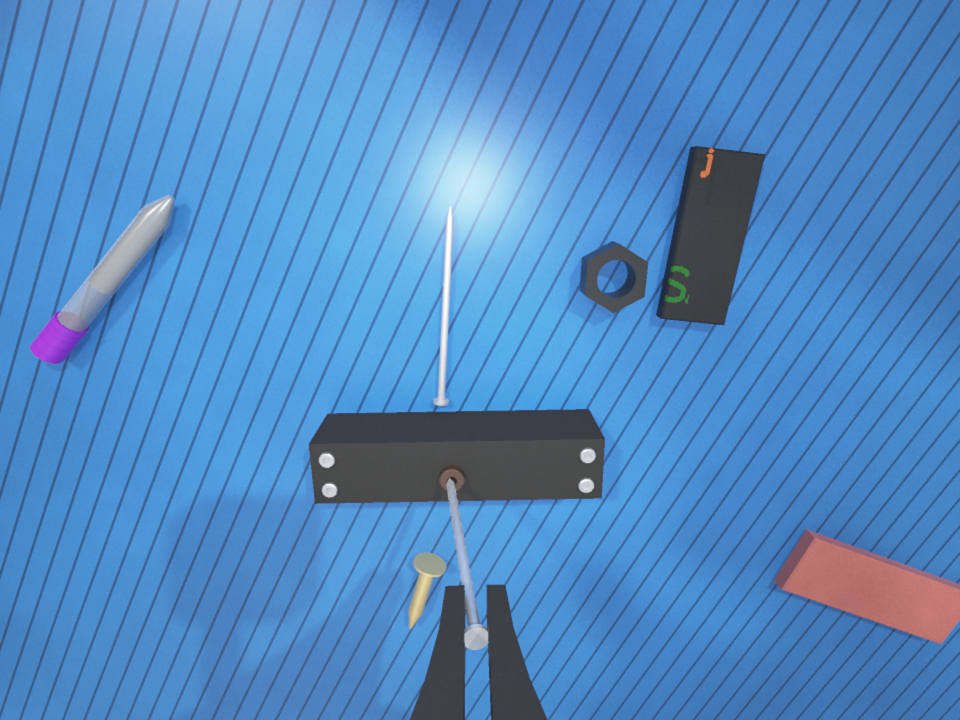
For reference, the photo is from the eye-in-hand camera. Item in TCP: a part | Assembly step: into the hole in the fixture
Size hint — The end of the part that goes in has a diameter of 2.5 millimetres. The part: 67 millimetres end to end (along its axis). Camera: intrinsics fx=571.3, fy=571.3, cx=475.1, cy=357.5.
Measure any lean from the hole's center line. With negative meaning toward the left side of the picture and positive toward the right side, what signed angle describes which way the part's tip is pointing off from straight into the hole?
-6.3°
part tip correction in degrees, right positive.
6.3
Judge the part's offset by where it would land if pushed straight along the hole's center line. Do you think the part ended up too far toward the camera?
Yes
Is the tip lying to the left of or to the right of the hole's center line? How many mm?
left, 1 mm
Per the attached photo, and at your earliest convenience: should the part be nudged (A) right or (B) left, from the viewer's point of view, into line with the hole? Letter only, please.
A
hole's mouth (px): [451, 481]
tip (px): [449, 478]
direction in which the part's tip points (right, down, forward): [-0.12, -0.28, 0.95]
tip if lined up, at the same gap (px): [451, 483]
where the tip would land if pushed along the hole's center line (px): [449, 476]
